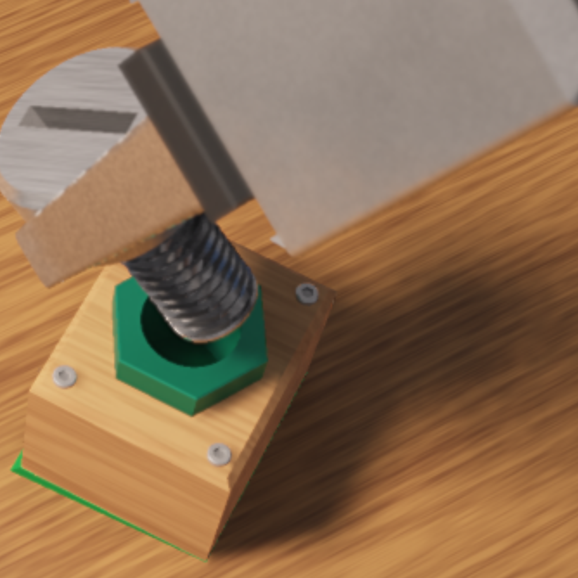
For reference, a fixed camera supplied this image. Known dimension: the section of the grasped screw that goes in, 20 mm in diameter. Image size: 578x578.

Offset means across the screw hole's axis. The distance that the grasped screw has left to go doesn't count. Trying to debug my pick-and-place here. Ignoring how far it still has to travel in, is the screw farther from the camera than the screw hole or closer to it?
Closer
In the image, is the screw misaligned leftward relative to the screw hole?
No
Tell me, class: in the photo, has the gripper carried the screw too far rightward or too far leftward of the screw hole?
It has carried it too far rightward.
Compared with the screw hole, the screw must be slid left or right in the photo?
Left
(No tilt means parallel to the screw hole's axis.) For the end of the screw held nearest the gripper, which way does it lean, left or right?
left
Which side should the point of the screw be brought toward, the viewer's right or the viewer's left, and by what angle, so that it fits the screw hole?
The viewer's left, 34°
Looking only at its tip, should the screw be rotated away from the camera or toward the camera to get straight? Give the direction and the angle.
Away from the camera, 3°
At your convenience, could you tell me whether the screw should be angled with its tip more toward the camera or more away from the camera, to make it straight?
Away
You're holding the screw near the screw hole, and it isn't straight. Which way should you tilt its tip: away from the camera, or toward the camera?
away
